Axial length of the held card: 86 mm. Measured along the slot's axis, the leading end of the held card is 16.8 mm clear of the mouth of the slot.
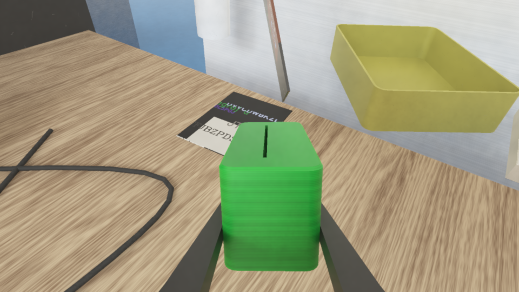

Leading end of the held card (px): (285, 98)
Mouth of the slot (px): (265, 138)
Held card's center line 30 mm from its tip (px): (271, 22)
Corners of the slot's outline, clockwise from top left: (265, 125), (267, 125), (266, 156), (262, 156)
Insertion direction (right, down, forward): [0.02, 0.96, 0.28]
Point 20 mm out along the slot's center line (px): (265, 90)
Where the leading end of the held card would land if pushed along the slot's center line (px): (285, 138)
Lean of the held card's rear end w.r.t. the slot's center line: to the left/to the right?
Left
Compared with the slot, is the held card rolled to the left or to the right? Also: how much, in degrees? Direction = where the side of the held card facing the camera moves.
Right, 0.4 deg
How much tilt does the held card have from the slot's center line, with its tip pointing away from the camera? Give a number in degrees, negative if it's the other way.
-10.3
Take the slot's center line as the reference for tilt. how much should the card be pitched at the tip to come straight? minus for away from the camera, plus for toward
-10.3°
